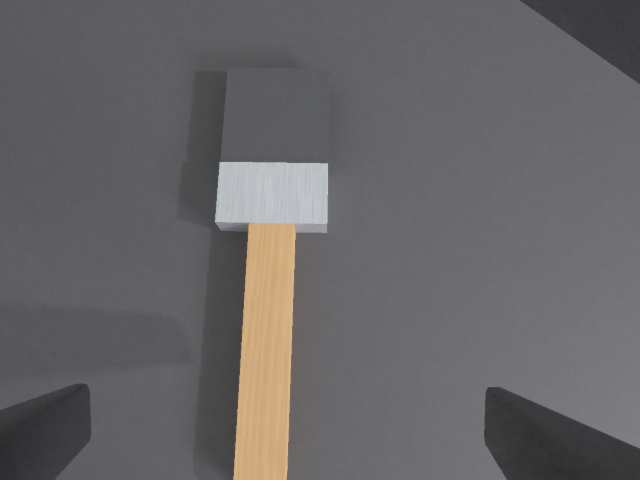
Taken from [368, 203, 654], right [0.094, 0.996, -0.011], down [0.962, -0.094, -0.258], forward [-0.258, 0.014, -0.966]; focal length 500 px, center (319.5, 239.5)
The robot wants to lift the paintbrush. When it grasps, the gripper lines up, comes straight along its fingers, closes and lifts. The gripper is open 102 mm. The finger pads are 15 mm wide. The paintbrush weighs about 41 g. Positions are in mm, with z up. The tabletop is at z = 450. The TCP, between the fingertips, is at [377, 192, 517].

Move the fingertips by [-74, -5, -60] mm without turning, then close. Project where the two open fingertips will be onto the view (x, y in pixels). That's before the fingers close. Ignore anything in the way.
[147, 214] and [395, 215]

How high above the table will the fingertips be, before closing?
7 mm

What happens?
It's held firmly, and lifts cleanly.

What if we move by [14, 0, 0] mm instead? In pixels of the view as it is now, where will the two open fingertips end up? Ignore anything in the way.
[89, 469] and [494, 473]

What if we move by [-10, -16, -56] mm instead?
[115, 375] and [389, 377]
